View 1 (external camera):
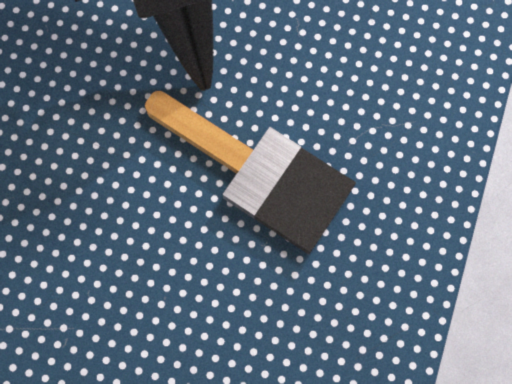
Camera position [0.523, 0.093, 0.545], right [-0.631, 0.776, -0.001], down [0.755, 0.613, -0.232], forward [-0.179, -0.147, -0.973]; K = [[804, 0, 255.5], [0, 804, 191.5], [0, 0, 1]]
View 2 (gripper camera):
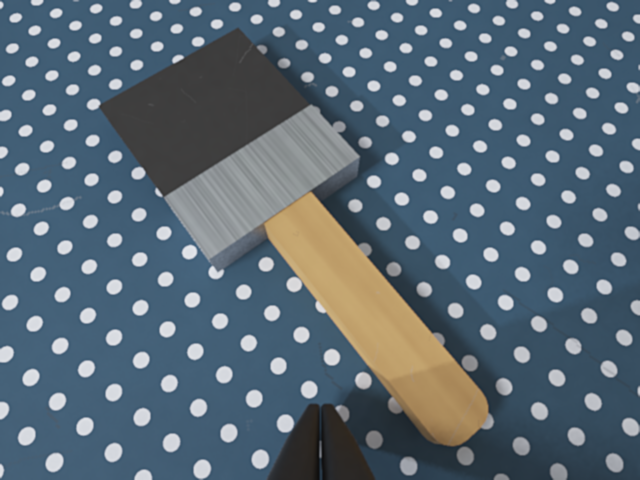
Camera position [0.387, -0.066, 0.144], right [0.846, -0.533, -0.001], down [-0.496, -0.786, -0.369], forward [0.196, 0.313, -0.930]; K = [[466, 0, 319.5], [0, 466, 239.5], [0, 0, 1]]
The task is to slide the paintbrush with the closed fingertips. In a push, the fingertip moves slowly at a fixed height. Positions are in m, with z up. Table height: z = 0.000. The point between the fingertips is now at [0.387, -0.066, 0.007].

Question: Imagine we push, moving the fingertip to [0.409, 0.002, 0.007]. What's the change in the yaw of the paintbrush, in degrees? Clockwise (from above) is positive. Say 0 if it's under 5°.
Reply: 0

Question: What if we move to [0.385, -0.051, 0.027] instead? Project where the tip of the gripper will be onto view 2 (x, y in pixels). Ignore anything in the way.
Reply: [282, 371]
